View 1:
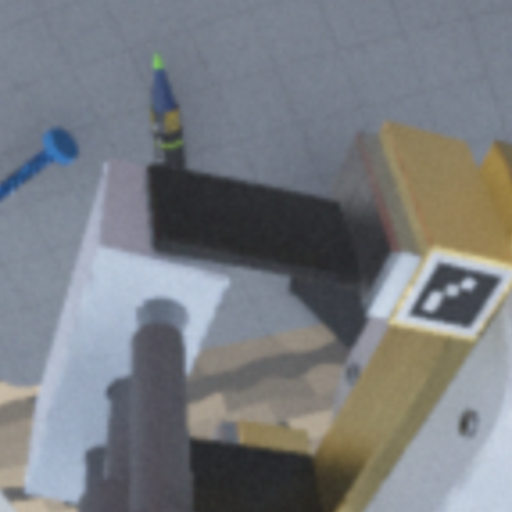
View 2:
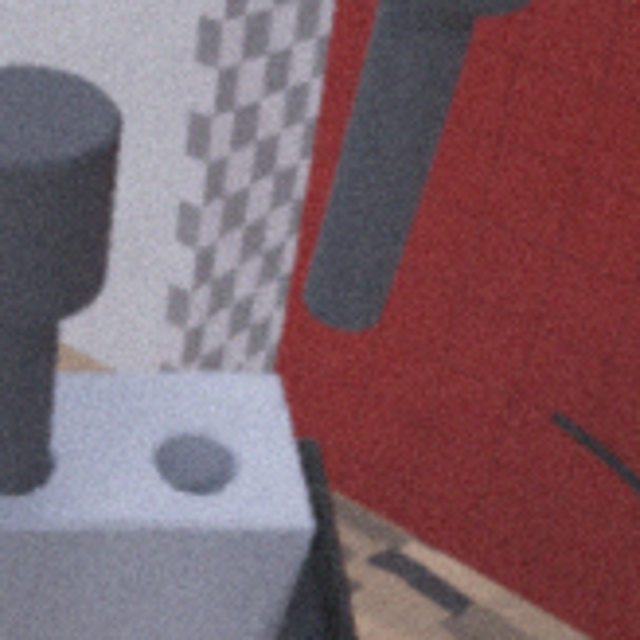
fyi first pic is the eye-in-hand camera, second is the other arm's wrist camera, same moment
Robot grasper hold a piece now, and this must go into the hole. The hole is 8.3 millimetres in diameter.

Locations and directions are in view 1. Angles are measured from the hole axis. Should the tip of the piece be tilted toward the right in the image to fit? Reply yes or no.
yes
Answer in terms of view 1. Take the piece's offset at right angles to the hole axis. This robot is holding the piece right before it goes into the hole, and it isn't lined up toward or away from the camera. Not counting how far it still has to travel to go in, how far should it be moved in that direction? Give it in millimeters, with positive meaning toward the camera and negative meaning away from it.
-12.3 mm
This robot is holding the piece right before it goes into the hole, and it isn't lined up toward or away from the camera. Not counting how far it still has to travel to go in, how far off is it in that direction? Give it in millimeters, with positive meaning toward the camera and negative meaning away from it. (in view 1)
+12.3 mm
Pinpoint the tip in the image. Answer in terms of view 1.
(158, 342)
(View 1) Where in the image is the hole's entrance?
(161, 318)
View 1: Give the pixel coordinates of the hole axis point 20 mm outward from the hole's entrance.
(157, 408)
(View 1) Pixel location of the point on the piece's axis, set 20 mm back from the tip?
(160, 448)
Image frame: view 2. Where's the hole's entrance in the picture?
(196, 461)
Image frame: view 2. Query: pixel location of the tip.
(342, 302)
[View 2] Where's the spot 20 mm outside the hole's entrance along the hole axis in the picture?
(226, 312)
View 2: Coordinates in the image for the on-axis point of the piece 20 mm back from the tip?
(394, 128)
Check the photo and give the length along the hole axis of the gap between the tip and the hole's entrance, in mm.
18.6
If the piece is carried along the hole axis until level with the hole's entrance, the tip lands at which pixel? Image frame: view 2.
(303, 437)
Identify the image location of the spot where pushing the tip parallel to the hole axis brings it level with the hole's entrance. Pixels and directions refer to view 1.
(161, 259)
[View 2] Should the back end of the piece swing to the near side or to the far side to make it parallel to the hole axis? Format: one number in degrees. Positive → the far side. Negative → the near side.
2
